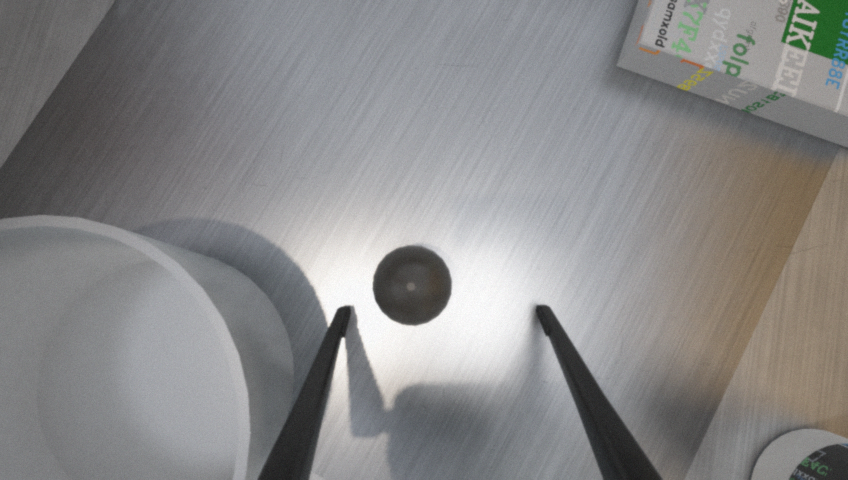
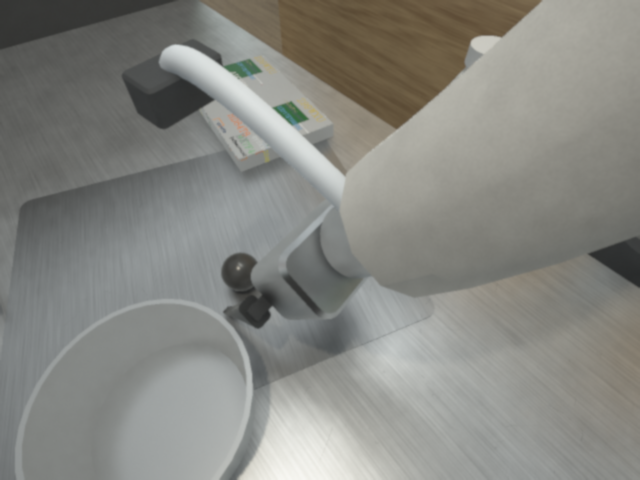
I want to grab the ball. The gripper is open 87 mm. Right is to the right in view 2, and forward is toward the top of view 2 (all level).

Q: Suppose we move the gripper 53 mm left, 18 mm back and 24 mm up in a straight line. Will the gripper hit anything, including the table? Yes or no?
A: Yes
